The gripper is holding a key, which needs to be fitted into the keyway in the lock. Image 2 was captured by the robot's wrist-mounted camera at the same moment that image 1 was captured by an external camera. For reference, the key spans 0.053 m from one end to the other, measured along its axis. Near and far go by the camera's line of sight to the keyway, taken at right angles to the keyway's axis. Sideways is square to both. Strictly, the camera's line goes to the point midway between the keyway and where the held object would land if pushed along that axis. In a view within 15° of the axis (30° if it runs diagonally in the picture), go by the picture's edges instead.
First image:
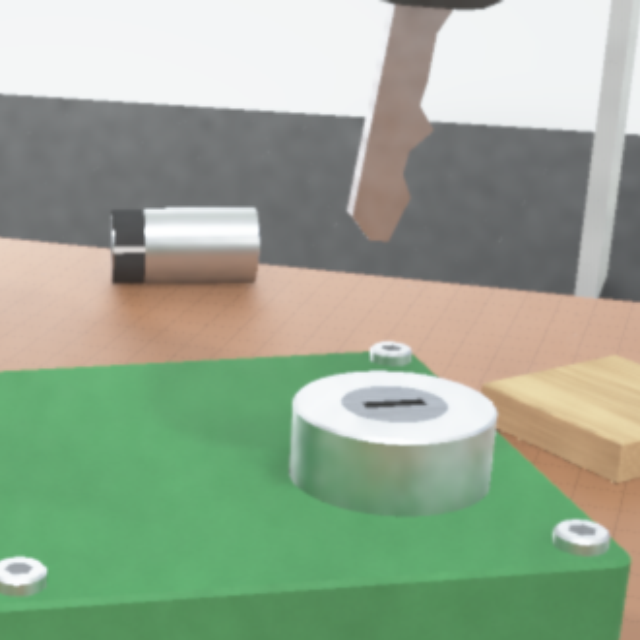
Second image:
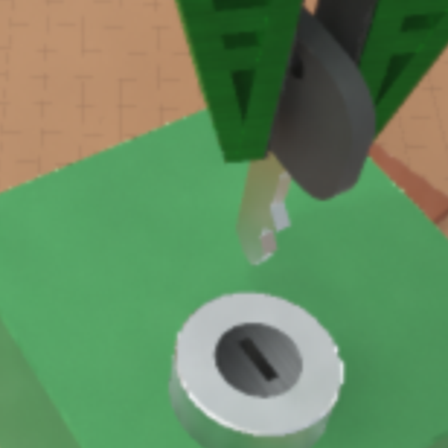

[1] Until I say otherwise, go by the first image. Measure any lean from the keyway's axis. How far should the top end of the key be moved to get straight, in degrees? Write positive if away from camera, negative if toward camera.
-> +3°
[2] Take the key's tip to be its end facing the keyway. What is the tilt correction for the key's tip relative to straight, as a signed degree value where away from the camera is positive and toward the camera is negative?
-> -3°
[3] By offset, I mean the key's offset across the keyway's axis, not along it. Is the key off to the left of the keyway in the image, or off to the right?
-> It's off to the left.
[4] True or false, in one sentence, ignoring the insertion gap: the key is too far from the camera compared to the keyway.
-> False, it is not too far from the camera.
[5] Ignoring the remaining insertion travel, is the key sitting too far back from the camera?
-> No.
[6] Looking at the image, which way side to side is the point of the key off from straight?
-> Left
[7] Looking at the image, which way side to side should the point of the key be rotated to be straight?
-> Right
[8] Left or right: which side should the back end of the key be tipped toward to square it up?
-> Left
